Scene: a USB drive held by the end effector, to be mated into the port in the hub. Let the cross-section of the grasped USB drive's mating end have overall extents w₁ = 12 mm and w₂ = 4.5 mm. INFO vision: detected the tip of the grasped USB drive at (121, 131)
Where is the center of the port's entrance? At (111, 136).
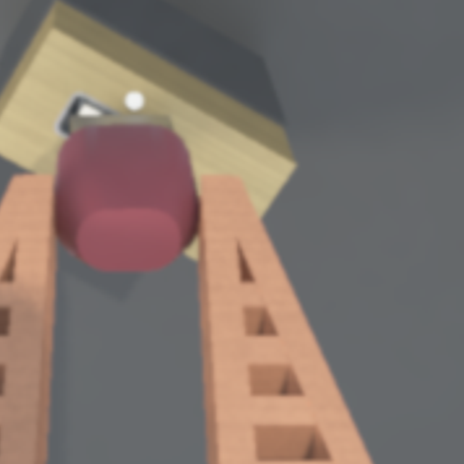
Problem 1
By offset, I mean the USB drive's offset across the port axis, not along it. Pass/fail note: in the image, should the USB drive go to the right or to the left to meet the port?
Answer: To the left
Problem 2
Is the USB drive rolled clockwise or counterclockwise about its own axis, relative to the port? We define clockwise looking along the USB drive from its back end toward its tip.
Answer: counterclockwise
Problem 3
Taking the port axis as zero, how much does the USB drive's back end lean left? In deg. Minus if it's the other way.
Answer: -1
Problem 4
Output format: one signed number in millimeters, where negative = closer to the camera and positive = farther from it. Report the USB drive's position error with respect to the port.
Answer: -1.1
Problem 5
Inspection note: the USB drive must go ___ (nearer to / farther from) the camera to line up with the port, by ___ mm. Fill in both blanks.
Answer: Farther from, 1.1 mm
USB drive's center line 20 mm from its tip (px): (125, 188)
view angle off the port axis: 20 degrees
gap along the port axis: 0.0012 m
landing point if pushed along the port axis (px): (121, 128)
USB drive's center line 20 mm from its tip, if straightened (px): (122, 193)
